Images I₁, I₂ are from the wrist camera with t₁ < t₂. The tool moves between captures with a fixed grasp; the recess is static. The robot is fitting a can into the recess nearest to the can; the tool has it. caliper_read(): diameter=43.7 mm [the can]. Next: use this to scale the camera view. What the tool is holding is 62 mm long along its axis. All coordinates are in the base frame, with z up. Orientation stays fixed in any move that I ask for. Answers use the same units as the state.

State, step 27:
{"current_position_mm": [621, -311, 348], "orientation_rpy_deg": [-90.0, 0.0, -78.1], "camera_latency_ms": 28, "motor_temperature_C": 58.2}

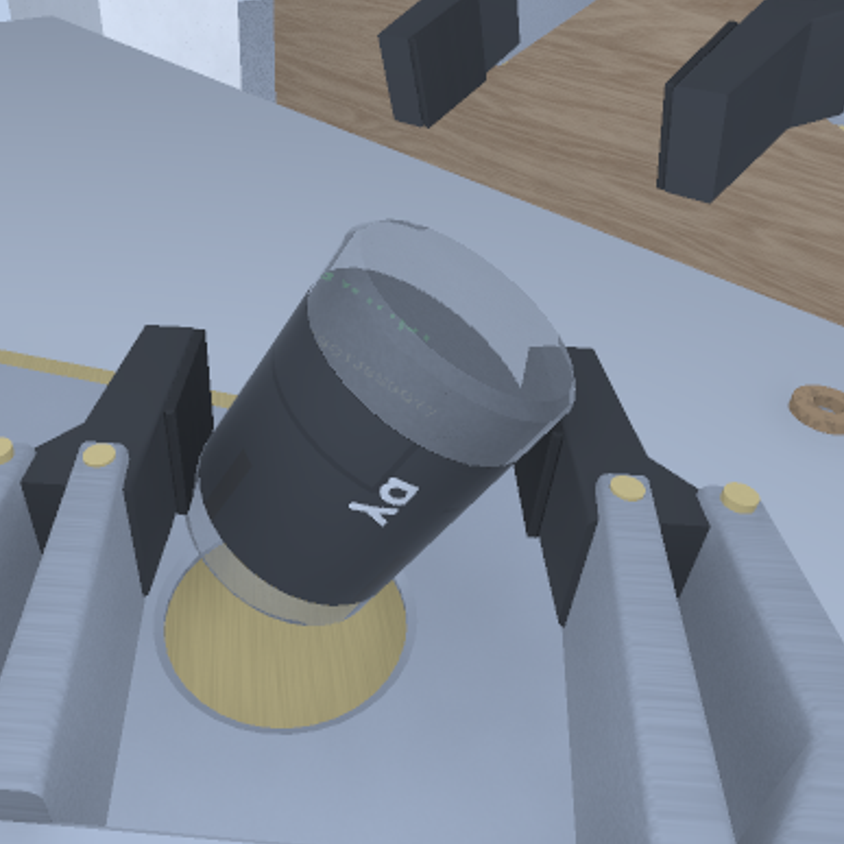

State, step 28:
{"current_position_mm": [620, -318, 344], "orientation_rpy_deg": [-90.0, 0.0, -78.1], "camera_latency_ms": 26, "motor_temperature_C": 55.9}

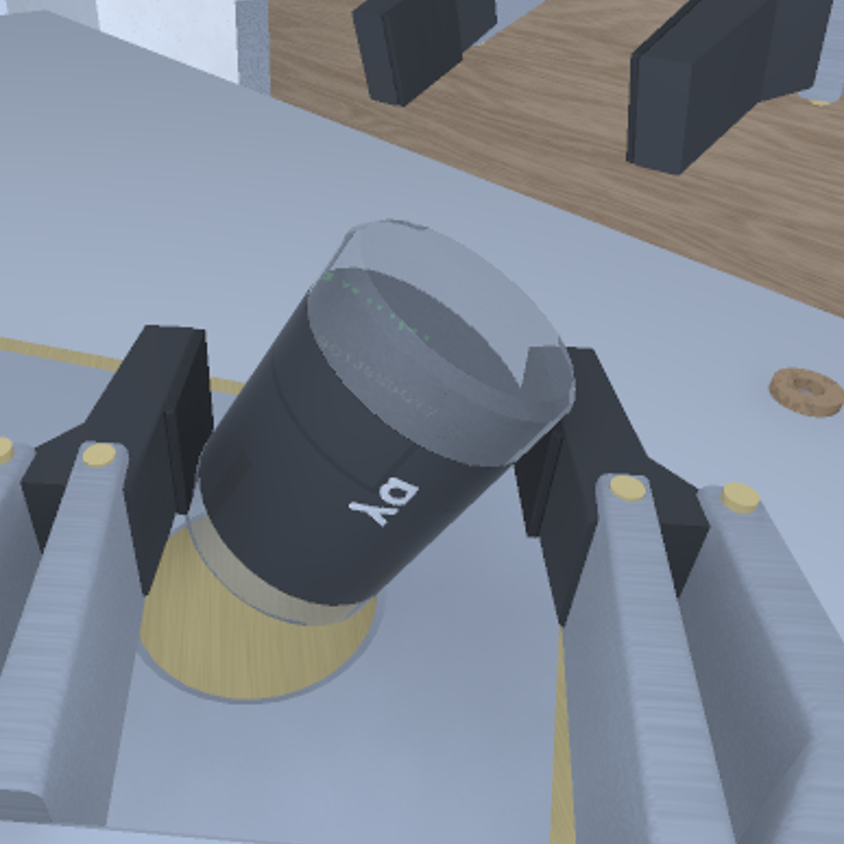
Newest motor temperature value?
55.9 C
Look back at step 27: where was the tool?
[621, -311, 348]
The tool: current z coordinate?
344
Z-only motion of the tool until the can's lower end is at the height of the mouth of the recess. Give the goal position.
[620, -318, 328]
